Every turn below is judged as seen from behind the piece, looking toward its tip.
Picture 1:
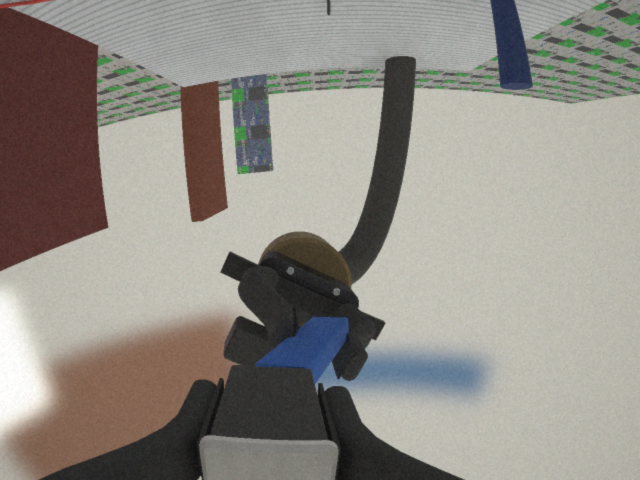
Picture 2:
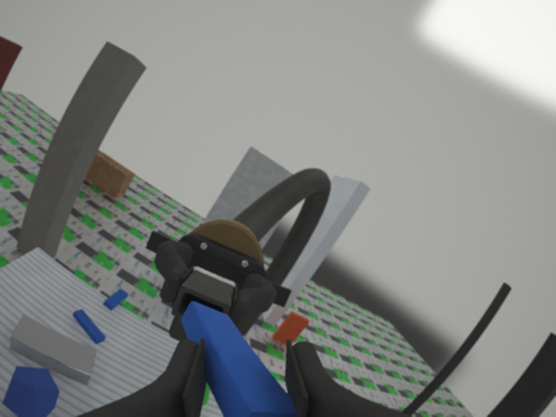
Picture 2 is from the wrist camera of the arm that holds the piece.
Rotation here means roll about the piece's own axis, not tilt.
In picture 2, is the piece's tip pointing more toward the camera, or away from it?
away

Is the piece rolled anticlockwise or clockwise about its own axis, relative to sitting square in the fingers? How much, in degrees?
clockwise, 33°
